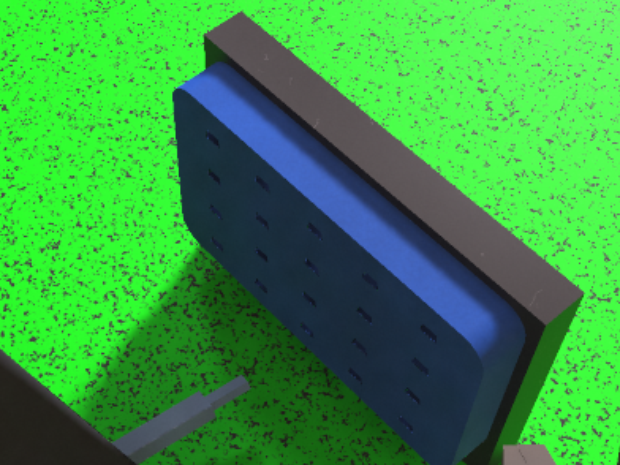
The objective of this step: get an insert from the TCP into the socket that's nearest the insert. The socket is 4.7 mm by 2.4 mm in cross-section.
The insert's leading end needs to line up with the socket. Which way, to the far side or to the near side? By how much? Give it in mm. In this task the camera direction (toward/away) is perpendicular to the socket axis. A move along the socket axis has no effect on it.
Near side, 2.9 mm

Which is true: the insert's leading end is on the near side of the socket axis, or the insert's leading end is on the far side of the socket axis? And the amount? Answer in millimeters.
Far side, 2.9 mm

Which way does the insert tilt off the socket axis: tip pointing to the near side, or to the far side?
Near side

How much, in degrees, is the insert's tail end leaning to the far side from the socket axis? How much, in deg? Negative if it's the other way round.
8

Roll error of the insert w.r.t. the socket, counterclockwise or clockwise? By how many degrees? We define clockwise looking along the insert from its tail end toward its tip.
Hard to tell from this view: somewhere between 2° clockwise and 40° counterclockwise. A closer look or another angle would help.

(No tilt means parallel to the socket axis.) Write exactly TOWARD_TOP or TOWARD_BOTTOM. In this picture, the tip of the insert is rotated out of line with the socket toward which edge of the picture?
TOWARD_BOTTOM

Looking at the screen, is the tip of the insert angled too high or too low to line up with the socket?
Too low

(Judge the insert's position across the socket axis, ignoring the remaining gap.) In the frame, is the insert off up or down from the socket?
down

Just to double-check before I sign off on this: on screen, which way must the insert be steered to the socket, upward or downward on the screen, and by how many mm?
Upward, 0.9 mm
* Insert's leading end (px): x=245, y=381
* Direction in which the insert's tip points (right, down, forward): [0.85, -0.50, 0.18]
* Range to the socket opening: 28.9 cm
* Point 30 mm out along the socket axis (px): x=214, y=400
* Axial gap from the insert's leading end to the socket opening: 19.8 mm
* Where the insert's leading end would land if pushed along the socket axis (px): x=305, y=335
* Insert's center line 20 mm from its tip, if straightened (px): x=182, y=429
